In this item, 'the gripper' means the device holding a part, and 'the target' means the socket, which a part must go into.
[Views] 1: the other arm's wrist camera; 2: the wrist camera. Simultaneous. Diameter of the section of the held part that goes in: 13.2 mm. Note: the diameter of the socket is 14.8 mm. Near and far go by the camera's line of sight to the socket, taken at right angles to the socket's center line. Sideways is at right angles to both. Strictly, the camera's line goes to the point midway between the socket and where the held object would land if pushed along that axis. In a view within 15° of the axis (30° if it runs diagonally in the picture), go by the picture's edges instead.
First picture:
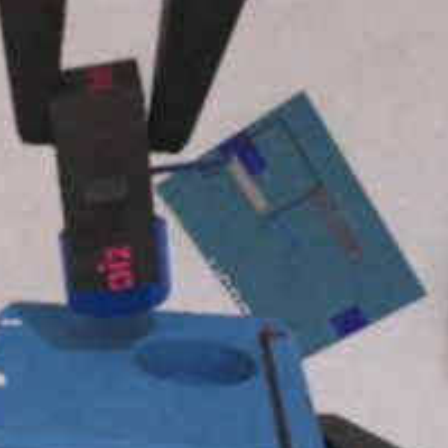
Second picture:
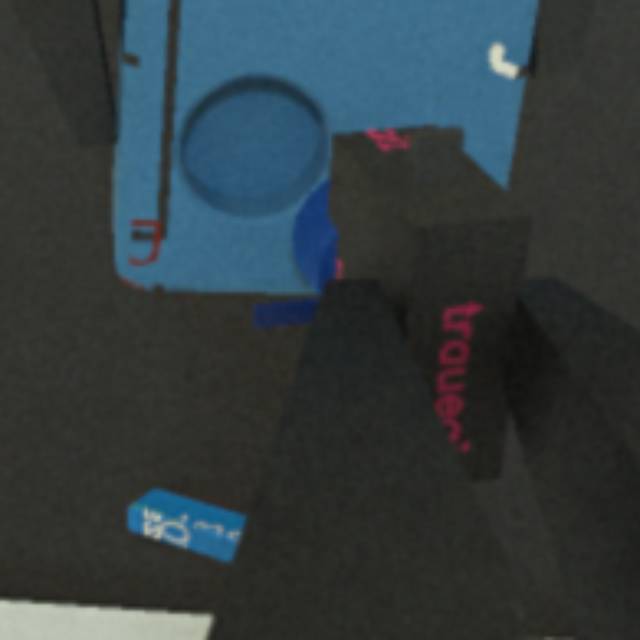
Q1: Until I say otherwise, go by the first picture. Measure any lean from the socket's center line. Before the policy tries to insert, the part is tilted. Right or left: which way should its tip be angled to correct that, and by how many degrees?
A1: Left, 10 degrees
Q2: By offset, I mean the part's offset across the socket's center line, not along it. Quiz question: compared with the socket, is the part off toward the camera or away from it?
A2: Away from it
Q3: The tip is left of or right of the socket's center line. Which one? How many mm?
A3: Left, 9.9 mm
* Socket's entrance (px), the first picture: [194, 357]
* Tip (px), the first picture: [118, 298]
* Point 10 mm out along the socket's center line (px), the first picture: [204, 280]
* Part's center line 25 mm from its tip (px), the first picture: [98, 97]
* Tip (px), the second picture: [354, 228]
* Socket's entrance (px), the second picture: [255, 151]
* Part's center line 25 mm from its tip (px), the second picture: [452, 350]
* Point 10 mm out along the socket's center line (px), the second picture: [266, 191]
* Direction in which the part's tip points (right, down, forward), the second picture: [-0.20, -0.47, 0.86]
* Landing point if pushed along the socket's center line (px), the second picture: [346, 208]
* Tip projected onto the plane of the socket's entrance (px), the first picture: [115, 333]
